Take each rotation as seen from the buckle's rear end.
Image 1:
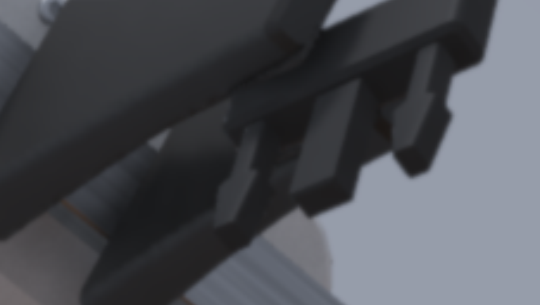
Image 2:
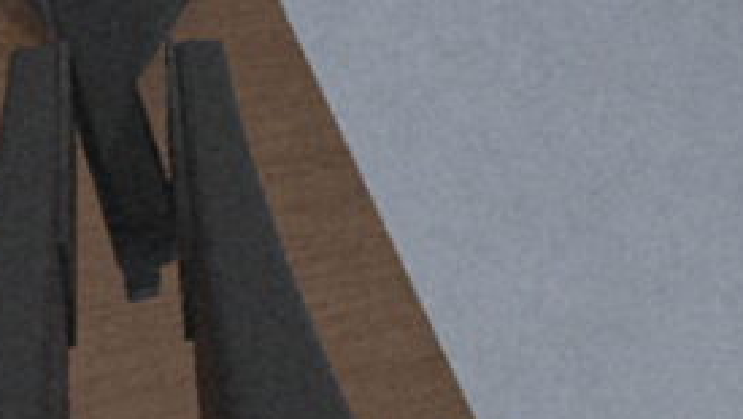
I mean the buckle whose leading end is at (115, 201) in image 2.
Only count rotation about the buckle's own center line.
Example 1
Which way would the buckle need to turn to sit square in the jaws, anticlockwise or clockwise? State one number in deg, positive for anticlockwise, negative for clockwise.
-13
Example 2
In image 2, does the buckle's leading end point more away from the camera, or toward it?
Away
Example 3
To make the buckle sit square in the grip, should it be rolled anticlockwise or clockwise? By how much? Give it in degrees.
13 deg clockwise
